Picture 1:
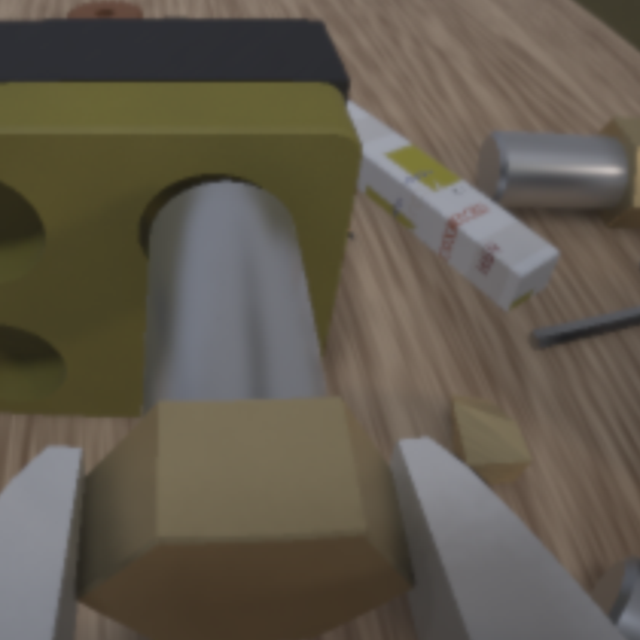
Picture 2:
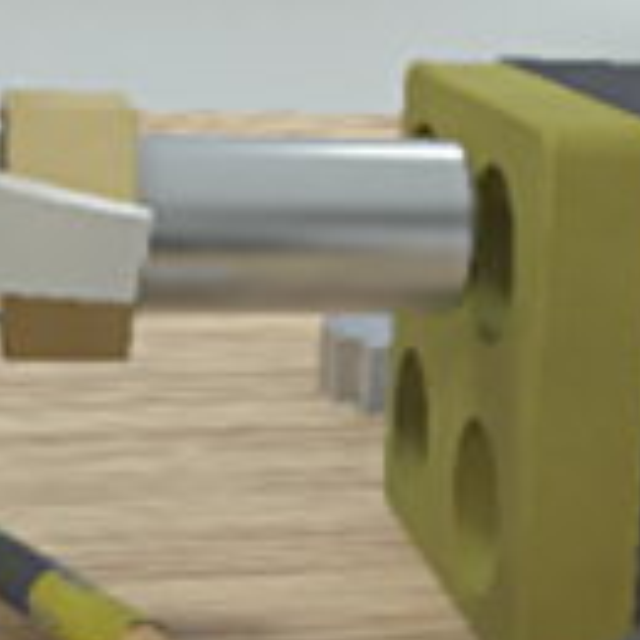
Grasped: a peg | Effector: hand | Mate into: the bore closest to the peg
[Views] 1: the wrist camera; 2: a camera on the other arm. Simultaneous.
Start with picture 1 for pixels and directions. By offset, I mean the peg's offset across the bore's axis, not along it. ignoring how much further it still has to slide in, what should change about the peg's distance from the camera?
make it farther
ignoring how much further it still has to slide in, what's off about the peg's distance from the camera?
it's too close
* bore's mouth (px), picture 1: (211, 233)
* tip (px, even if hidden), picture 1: (222, 234)
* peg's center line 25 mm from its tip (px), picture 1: (230, 337)
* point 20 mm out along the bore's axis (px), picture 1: (216, 309)
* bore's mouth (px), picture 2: (490, 254)
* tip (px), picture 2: (461, 227)
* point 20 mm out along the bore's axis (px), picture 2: (362, 252)
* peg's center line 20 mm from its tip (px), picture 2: (331, 226)
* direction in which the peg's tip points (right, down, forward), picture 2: [0.97, 0.01, 0.25]
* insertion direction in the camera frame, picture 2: [0.97, 0.01, 0.25]
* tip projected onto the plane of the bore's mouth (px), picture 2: (494, 228)
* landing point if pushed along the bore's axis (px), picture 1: (221, 216)
